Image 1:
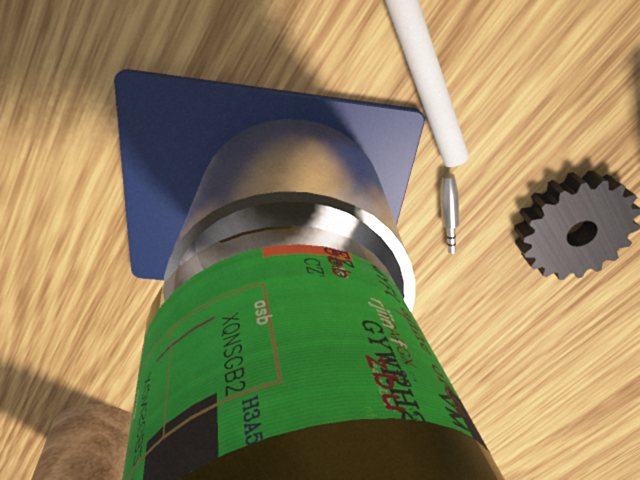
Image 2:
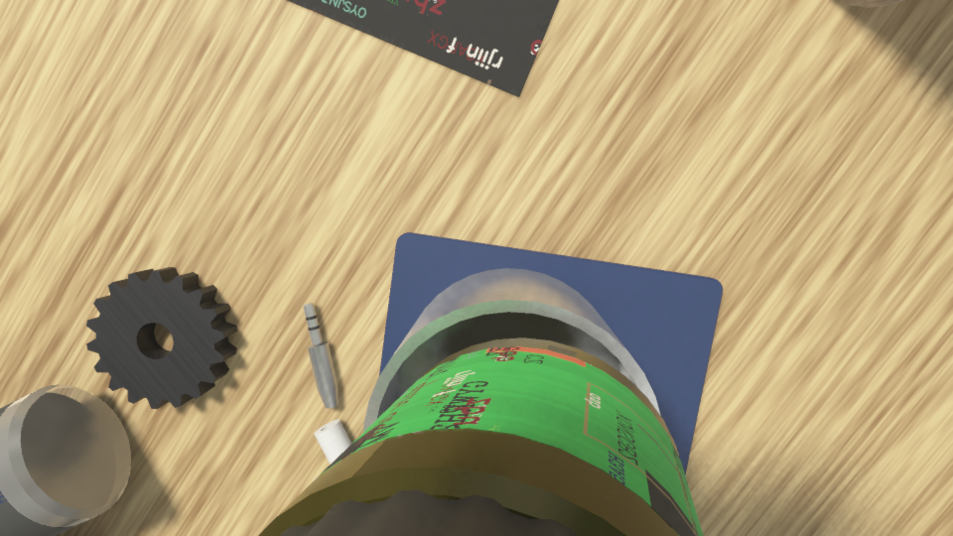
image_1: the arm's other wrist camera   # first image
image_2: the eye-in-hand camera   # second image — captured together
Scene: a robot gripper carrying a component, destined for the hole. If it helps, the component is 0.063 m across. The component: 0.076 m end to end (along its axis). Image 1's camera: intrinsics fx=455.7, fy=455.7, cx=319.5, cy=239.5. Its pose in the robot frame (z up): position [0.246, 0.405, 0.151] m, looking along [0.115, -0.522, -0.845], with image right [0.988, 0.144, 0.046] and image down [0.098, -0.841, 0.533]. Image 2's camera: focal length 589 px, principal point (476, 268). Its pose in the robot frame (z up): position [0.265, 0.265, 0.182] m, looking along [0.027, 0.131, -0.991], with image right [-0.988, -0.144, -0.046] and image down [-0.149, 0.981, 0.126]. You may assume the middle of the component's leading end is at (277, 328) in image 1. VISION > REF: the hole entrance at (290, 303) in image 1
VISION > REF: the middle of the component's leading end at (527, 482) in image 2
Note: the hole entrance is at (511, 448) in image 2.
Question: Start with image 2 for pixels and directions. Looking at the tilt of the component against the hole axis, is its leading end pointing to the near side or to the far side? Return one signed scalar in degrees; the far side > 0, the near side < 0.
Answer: +1
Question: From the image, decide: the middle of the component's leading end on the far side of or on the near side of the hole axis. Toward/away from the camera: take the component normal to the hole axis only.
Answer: Far side
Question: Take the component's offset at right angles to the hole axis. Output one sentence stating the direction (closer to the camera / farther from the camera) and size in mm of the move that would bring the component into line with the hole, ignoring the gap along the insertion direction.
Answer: Move it 2.3 mm closer to the camera.
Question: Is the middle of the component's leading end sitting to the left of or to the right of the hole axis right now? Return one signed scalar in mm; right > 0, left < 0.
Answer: +3.0
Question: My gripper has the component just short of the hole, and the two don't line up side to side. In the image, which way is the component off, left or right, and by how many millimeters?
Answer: Right, 3.0 mm
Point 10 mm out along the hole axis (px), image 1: (290, 328)
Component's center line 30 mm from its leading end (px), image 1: (297, 431)
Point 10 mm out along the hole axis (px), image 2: (512, 468)
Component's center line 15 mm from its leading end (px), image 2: (517, 519)
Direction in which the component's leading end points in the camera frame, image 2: [0.21, -0.11, 0.97]
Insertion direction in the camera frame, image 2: [0.05, -0.13, 0.99]
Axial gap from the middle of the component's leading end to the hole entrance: 12.0 mm
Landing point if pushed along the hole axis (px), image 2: (525, 456)
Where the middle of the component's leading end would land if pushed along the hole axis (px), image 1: (279, 297)
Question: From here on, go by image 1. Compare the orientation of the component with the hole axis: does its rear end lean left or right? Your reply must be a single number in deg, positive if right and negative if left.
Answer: +9
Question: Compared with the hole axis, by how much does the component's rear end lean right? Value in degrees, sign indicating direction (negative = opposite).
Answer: +9
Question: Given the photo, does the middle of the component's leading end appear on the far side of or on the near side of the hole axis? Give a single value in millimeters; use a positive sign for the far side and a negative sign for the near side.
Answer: -1.9
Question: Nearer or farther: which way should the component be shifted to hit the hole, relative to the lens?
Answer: Farther
